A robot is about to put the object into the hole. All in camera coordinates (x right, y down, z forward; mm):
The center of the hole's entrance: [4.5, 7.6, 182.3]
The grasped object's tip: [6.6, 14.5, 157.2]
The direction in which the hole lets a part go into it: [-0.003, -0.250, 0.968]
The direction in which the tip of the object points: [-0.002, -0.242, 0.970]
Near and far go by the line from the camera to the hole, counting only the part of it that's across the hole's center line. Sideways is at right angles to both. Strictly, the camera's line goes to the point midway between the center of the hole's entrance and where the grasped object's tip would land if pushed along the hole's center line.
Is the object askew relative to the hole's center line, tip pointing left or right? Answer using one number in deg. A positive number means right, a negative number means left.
0.0

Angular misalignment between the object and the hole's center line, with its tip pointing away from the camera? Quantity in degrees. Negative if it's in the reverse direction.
0.5

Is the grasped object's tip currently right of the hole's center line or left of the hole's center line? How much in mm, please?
right, 2.0 mm

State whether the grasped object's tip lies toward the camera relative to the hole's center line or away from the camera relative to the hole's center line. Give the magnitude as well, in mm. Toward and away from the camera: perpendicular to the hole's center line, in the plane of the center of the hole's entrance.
away, 0.6 mm
